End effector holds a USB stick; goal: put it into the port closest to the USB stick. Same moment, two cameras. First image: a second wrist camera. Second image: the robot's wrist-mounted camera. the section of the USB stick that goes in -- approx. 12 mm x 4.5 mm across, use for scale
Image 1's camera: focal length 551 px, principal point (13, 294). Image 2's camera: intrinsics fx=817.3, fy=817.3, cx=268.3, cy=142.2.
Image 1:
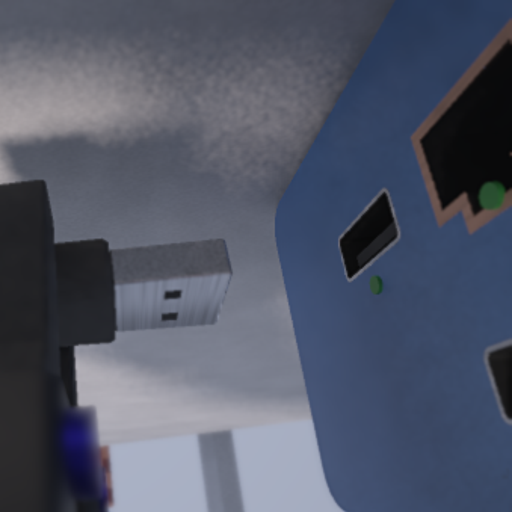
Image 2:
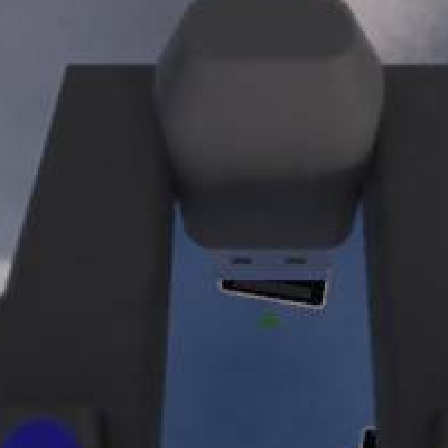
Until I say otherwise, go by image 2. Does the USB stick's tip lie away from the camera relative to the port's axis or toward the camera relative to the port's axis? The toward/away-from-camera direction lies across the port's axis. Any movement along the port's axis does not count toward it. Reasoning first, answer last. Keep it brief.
Image 2: leading end at (268, 260), port at (274, 278)
Image 1: leading end at (220, 284), port at (366, 238)
Let g be the gap along the axis, d the offset away from image 2's camera, and s the offset to the right in image 2
s ≈ -0.7 mm
In image 2 it looks 1.8 mm out along the axis: 0.34 g + 0.94 d + 0.01 s = 1.8
In image 1 it looks 13.9 mm out along the axis: 0.91 g + 0.21 d - 0.35 s = 13.9
Solving: g = 15.9 mm, d = -3.8 mm
So: Toward
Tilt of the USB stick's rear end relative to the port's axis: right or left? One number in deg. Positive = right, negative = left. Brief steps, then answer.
Leading end at (268, 260)
30 mm back along its center line: (268, 112)
If it were straight, that would be at (268, 112)
The difference has a component of 0.0 px left
At about 13.71 px/mm, that's 0.0 / 13.71 = 0.0 mm
Its rear end leans asin(0.0 / 30) = 0° that way
So: 0
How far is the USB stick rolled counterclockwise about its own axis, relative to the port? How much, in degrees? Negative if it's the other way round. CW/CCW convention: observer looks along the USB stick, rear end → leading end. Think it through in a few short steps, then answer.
Across its leading end, its midline runs from (211, 260) to (325, 260)
Matched to the port, that would run from (212, 251) to (325, 270)
So it's rolled about 10° counterclockwise
So: +10
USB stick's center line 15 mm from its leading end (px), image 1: (85, 295)
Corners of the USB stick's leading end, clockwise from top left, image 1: (225, 236), (233, 273), (216, 325), (210, 292)
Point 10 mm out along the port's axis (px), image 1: (269, 247)
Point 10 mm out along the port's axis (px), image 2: (274, 248)
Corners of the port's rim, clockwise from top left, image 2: (228, 251), (327, 267), (321, 306), (220, 289)
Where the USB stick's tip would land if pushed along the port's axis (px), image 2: (268, 307)
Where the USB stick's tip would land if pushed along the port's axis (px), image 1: (374, 270)
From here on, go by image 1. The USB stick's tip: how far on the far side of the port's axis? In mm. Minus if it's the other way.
-1.3
